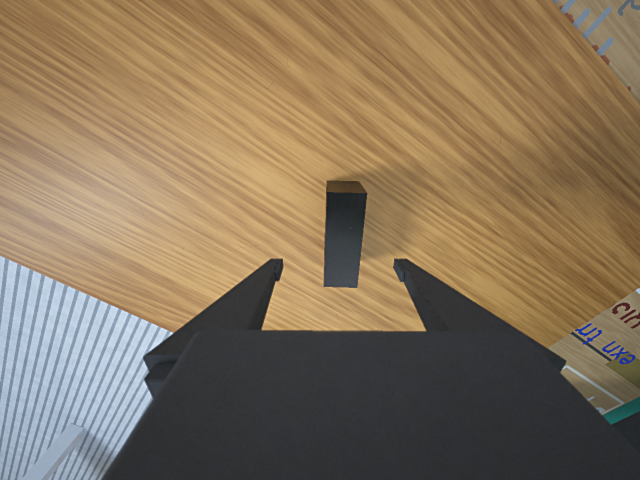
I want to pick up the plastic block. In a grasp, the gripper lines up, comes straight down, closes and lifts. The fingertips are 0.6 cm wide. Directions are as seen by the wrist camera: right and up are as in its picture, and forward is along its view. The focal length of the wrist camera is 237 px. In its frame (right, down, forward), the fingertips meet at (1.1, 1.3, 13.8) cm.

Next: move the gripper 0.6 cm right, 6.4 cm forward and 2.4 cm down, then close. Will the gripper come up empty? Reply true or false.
true

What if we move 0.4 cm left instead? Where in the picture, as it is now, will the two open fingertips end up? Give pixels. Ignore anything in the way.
(276, 262) and (386, 262)

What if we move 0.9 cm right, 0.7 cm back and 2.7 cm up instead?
(297, 215) and (413, 215)

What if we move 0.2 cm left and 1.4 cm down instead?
(279, 287) and (389, 287)

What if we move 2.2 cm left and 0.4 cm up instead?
(246, 256) and (355, 256)
